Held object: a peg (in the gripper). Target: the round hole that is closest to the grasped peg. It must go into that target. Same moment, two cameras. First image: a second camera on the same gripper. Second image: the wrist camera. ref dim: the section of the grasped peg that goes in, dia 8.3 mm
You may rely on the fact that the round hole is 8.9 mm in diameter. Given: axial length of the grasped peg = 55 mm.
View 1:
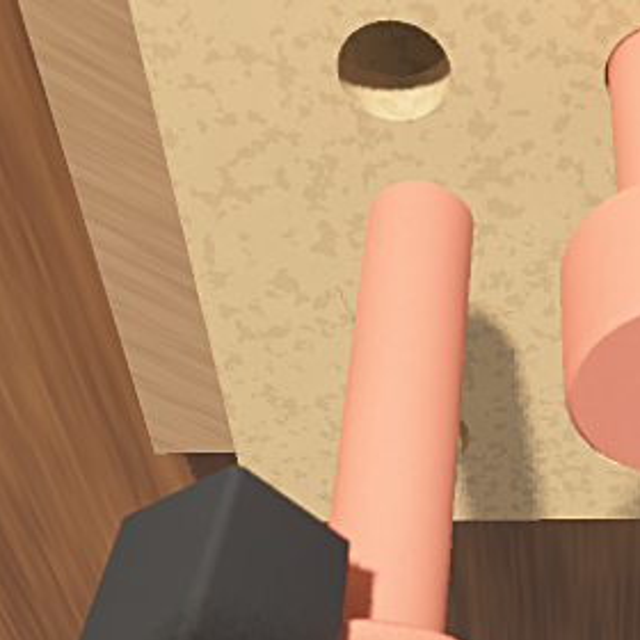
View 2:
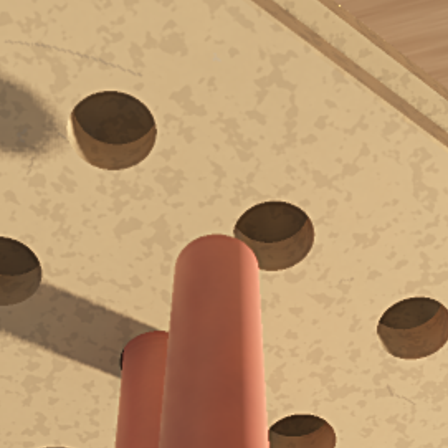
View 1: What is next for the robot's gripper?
Swing the peg's back end 2.1 degrees right and 4.0 degrees closer to the camera, pivoting on its tip. Move the peg 2.8 mm left and 6.1 mm closer to the camera. Then push it straight in.
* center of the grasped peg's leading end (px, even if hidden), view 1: (422,211)
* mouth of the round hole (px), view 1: (394,71)
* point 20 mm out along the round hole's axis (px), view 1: (383,240)
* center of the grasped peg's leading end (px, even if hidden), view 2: (216,265)
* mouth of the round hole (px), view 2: (273,236)
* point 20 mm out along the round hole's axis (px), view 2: (287,349)
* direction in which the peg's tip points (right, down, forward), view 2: [-0.07, -0.42, 0.90]
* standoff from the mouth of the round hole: 9.0 mm
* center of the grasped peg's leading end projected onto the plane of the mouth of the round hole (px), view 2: (215,219)
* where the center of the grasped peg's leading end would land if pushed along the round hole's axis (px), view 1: (425,140)

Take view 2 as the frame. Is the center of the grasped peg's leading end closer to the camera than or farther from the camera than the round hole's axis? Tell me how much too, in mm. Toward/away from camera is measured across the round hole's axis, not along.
closer, 2.7 mm

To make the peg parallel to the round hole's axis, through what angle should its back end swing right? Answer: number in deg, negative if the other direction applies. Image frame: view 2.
1.1
